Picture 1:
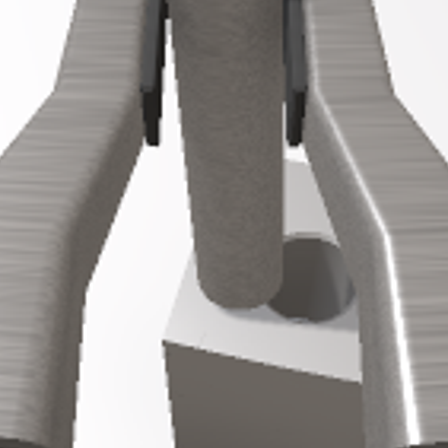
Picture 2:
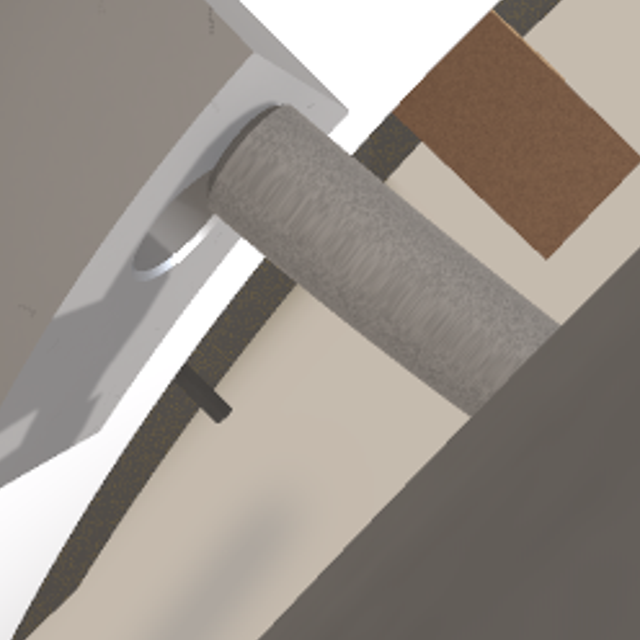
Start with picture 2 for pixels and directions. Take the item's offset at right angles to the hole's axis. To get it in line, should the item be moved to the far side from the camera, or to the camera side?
To the far side from the camera, 5 mm.
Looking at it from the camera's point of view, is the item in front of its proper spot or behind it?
front
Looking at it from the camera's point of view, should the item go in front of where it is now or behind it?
behind
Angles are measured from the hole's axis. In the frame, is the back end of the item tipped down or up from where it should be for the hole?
up
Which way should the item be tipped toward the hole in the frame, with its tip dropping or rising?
rising
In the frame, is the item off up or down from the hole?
up
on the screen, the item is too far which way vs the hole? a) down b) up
b
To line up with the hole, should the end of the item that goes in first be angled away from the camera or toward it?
away
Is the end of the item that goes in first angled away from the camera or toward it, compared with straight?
toward
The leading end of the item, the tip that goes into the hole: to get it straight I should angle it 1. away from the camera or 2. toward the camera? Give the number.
1
